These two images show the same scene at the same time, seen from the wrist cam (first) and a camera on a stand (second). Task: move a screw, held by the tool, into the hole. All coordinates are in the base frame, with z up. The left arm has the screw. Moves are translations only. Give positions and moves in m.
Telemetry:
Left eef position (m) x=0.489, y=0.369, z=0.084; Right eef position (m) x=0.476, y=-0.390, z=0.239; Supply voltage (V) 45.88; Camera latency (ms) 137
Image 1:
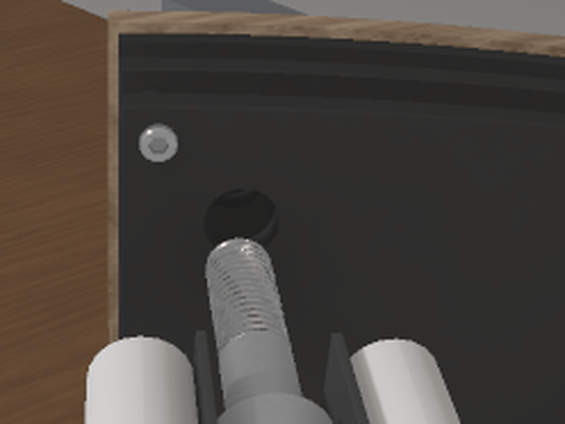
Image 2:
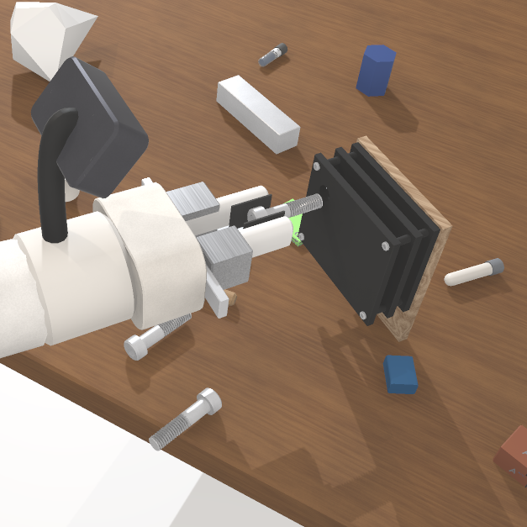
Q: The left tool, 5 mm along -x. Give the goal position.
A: x=0.484, y=0.369, z=0.084
